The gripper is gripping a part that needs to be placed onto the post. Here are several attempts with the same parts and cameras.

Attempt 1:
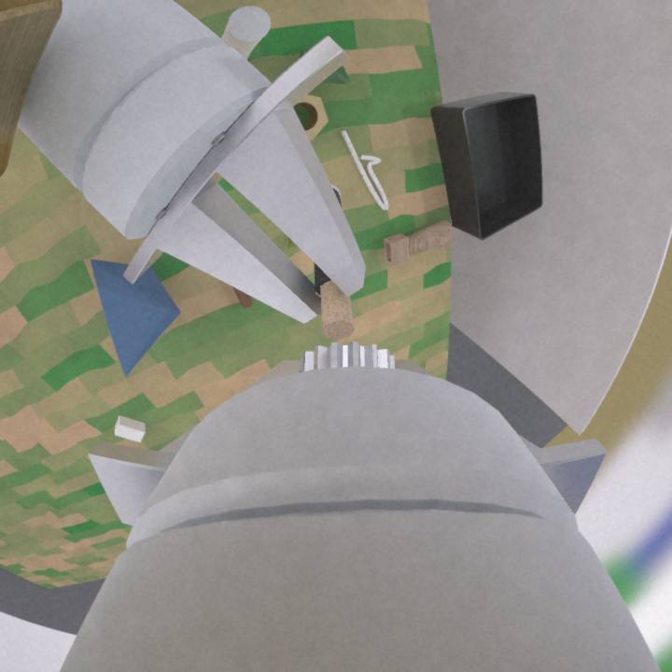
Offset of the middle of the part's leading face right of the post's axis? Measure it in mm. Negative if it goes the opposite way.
2

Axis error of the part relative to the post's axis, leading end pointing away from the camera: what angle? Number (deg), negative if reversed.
-8

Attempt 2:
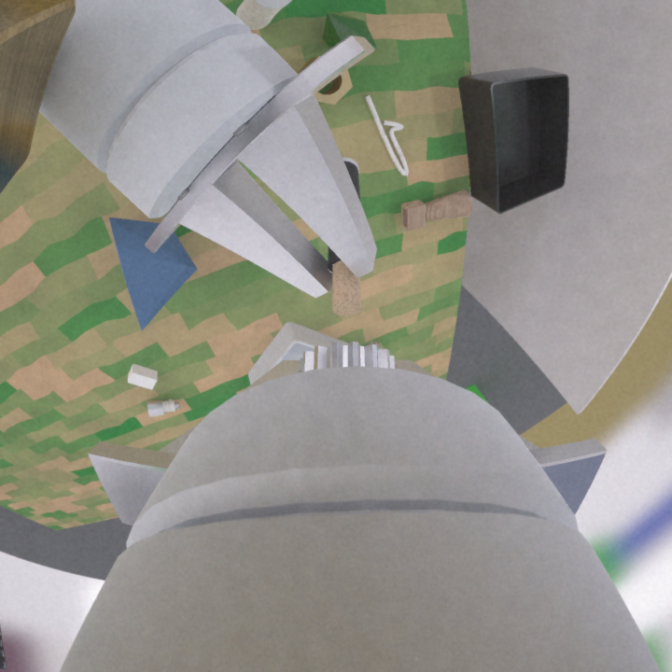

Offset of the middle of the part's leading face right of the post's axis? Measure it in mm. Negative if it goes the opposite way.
0

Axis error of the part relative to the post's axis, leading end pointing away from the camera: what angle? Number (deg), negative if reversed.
0
